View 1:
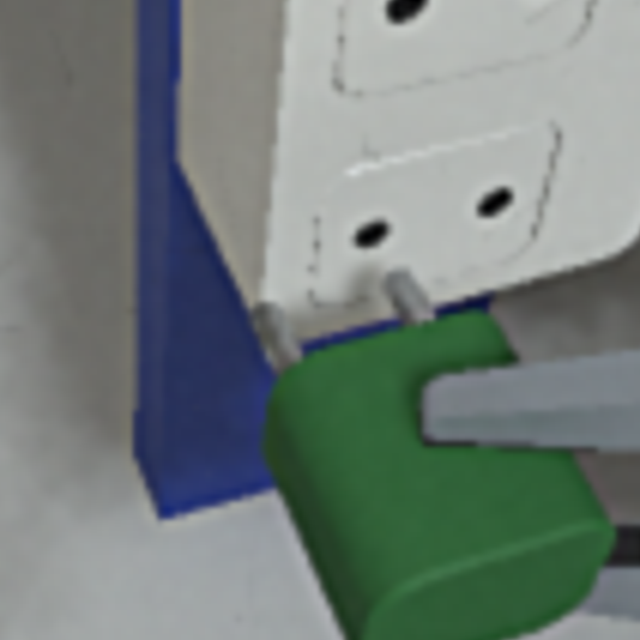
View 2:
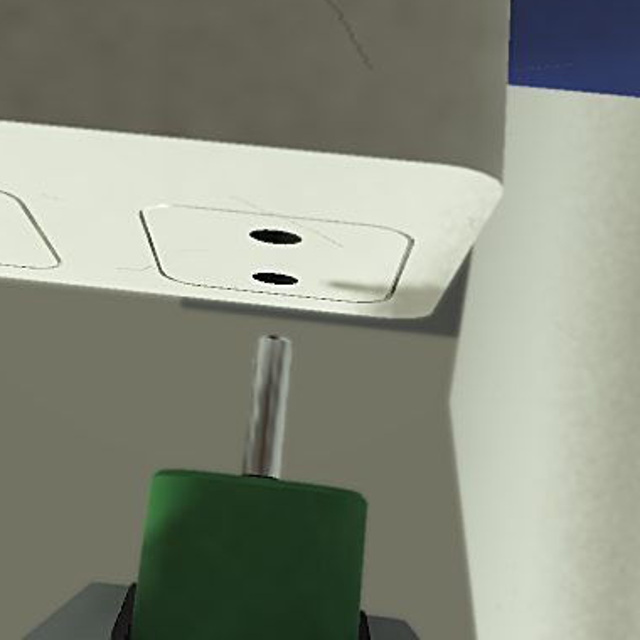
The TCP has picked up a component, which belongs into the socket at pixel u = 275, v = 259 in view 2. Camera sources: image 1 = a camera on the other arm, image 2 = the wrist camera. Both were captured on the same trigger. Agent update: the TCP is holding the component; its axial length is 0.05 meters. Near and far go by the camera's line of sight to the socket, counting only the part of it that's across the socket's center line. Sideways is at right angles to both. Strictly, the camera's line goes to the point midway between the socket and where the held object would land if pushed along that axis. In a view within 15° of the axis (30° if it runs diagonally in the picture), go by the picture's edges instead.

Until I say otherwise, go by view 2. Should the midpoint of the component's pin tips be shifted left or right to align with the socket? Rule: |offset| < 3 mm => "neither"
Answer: neither
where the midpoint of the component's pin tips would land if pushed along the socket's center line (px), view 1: (310, 252)
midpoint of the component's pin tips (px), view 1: (330, 292)
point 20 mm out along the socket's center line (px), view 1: (497, 326)
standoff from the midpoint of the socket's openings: 0.7 cm
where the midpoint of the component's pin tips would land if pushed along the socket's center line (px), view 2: (279, 295)

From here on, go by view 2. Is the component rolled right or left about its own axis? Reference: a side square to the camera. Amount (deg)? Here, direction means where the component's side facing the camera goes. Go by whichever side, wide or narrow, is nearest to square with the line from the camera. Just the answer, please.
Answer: 0°
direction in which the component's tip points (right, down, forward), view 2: [0.11, -0.93, 0.35]
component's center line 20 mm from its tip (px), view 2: (256, 518)
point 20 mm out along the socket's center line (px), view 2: (256, 438)
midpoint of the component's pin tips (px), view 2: (273, 352)
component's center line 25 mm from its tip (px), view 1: (405, 439)

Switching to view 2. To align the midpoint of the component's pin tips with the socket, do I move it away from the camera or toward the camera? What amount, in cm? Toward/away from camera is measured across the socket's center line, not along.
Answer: 1.9 cm toward

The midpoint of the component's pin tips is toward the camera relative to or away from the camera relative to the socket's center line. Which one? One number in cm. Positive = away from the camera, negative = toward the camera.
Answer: +1.9
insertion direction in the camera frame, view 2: [0.11, -0.93, 0.35]
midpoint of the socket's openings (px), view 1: (434, 218)

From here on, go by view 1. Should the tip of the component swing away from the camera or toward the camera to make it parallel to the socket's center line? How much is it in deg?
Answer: 0°
